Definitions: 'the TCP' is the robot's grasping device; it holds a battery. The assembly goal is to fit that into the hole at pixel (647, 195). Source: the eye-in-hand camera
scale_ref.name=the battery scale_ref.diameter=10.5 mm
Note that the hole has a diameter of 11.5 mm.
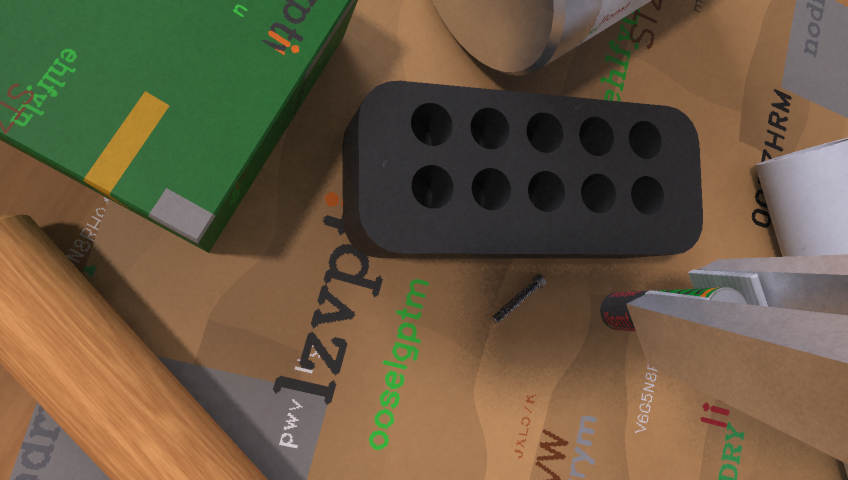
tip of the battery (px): (616, 311)
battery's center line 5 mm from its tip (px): (626, 311)
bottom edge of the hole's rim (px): (649, 214)
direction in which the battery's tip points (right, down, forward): [-0.20, 0.11, 0.97]
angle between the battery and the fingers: 7°
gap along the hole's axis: 2 mm
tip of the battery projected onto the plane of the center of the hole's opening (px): (612, 311)
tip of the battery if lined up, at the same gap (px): (651, 194)
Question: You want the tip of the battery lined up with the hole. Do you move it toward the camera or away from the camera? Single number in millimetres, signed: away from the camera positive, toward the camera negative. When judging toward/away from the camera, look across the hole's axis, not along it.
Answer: 16
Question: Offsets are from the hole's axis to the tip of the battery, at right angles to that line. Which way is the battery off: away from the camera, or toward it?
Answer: toward
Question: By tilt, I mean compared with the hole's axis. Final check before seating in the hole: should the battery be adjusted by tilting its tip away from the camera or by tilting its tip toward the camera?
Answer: It should be adjusted by tilting its tip 5° toward the camera.
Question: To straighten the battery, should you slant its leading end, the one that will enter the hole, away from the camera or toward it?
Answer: toward
